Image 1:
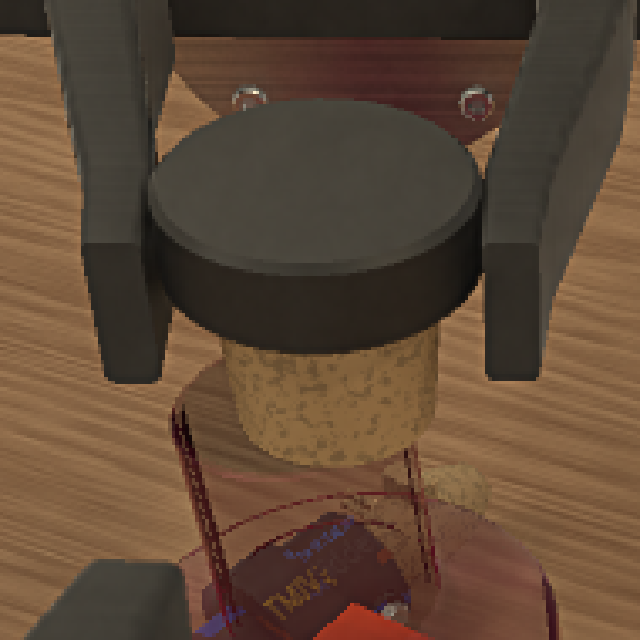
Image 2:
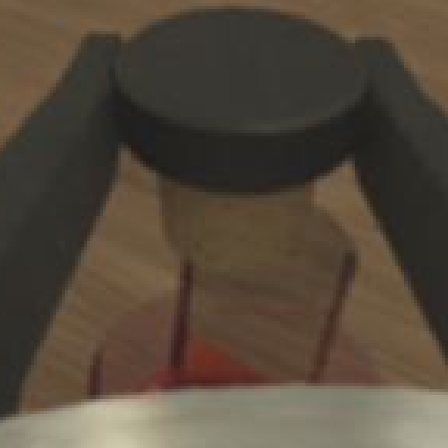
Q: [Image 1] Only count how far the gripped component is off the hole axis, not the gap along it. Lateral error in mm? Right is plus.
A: 6 mm

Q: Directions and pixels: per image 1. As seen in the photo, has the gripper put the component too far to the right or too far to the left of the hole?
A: It has put it too far to the right.

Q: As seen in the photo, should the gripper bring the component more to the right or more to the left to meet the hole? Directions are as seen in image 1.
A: It should bring it more to the left.

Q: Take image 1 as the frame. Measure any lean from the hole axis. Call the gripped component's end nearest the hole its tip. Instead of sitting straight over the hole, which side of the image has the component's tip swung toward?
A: Left

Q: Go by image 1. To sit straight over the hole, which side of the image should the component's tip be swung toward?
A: Right

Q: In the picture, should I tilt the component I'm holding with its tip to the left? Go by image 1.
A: No

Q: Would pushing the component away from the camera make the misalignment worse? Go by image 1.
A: No

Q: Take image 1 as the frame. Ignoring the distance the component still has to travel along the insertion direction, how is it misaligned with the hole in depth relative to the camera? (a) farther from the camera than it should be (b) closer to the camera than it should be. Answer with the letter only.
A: b
